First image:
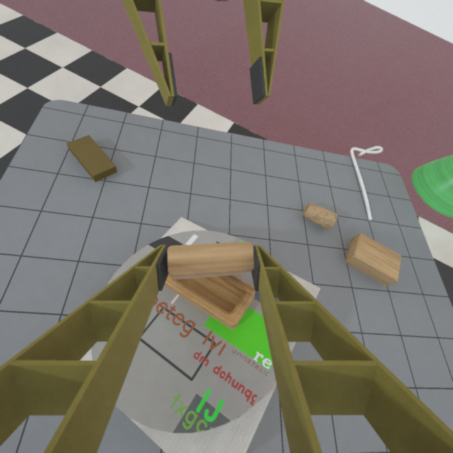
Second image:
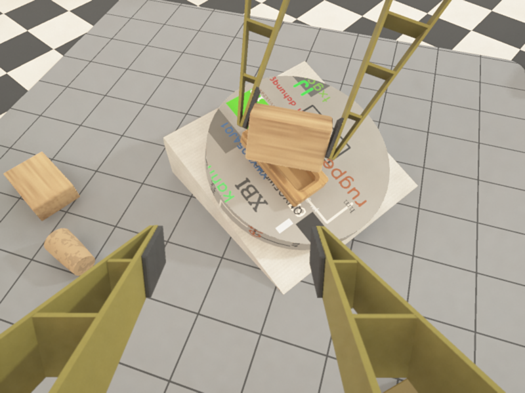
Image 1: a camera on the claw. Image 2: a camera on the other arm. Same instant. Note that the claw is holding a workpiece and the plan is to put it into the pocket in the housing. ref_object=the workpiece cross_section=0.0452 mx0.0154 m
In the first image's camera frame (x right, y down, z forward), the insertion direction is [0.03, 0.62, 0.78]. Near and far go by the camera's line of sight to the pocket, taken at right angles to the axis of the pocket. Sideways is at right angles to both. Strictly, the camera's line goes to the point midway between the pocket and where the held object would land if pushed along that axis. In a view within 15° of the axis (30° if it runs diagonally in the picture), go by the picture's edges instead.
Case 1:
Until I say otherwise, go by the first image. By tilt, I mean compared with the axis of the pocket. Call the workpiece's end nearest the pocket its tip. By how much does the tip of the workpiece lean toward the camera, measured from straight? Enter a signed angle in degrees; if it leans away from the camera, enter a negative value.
-25.0°
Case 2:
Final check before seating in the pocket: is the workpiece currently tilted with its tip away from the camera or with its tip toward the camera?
It is tilted with its tip 25.0° away from the camera.
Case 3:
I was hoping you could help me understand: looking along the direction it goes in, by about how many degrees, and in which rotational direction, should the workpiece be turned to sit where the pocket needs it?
39.2° clockwise
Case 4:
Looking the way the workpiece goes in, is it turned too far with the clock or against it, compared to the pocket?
Against it
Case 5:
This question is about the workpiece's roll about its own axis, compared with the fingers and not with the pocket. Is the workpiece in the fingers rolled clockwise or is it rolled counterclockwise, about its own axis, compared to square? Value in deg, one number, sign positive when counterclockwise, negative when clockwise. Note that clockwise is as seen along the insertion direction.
5.0
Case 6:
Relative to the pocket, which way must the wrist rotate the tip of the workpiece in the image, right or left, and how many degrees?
Right, 5.4 degrees
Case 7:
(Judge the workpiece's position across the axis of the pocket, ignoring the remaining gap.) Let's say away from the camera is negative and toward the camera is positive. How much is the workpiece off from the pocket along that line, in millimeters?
-8 mm
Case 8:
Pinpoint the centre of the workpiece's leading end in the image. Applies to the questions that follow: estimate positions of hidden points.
(207, 264)
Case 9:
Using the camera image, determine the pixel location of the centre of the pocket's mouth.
(206, 283)
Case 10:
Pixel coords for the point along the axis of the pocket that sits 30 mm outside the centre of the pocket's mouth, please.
(202, 258)
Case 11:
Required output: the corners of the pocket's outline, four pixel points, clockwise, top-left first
(186, 257), (244, 290), (230, 312), (171, 275)
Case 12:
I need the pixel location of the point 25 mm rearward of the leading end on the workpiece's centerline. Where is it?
(211, 259)
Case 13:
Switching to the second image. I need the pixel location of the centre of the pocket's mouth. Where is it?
(285, 156)
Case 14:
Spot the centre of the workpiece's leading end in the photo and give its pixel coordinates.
(284, 158)
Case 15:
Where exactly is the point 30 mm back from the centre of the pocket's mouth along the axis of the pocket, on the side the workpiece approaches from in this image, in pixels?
(297, 131)
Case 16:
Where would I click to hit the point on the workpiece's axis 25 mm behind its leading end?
(290, 122)
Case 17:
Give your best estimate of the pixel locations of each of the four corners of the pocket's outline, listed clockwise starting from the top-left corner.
(252, 135), (272, 123), (318, 177), (298, 190)
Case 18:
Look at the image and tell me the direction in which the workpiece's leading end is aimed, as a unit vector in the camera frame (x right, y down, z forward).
[-0.12, 0.74, 0.66]
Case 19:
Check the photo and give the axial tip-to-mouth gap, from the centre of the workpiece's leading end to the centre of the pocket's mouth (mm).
10 mm
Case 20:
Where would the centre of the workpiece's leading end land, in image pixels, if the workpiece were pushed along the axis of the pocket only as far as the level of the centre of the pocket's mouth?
(280, 166)
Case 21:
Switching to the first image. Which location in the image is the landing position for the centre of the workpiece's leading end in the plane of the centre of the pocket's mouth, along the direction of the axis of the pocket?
(208, 272)
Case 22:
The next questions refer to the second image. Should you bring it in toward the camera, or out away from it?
Out away from it
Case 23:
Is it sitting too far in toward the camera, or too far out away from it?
Too far in toward the camera
